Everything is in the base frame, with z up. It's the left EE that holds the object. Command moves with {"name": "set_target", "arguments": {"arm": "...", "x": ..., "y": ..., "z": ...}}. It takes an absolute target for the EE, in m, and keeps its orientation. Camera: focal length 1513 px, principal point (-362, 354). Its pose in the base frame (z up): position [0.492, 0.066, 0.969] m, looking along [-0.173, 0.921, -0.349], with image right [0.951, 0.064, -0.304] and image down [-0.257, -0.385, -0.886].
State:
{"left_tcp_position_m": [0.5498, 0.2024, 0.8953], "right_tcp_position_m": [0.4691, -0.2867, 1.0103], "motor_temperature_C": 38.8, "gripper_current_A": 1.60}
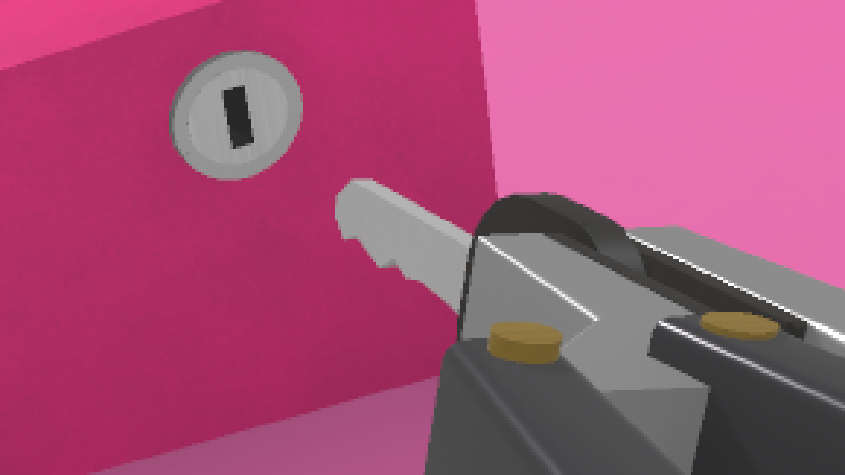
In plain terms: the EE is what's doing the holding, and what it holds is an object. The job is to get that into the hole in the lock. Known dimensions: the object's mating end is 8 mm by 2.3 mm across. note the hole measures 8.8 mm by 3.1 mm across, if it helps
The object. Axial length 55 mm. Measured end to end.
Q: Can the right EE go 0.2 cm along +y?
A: {"name": "set_target", "arguments": {"arm": "right", "x": 0.4691, "y": -0.2847, "z": 1.0103}}
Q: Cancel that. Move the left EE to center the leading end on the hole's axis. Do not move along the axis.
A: {"name": "set_target", "arguments": {"arm": "left", "x": 0.5502, "y": 0.2024, "z": 0.8985}}
